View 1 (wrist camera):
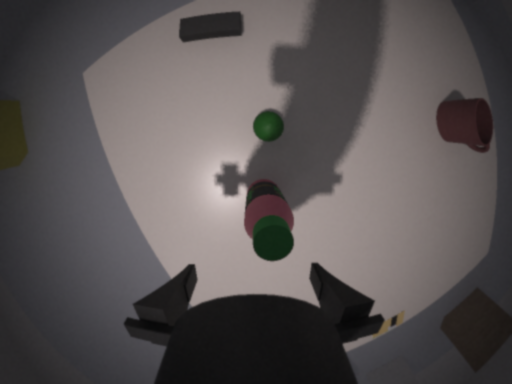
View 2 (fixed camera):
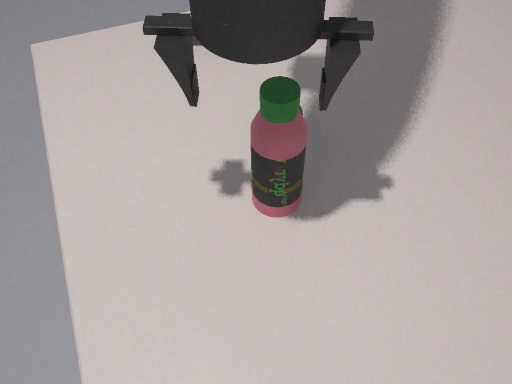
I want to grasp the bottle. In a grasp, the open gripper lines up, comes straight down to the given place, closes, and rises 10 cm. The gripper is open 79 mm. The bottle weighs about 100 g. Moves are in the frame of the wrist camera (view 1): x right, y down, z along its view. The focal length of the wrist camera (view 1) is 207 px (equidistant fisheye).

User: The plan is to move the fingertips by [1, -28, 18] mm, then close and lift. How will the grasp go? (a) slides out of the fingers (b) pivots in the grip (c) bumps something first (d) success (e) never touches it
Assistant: d

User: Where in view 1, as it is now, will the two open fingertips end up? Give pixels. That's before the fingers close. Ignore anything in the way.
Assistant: [202, 228] and [306, 226]

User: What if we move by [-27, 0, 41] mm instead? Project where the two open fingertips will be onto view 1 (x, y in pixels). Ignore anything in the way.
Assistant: [180, 253] and [268, 254]

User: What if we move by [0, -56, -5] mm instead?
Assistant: [191, 191] and [315, 190]

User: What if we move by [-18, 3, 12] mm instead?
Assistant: [178, 267] and [282, 269]

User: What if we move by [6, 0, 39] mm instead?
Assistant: [214, 256] and [305, 254]
